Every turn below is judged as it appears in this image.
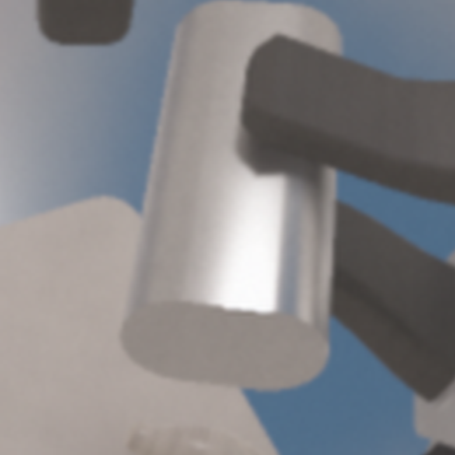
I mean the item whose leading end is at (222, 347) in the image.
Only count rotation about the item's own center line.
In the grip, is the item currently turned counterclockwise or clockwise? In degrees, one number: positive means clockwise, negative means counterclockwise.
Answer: -19
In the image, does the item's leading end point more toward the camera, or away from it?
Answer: toward
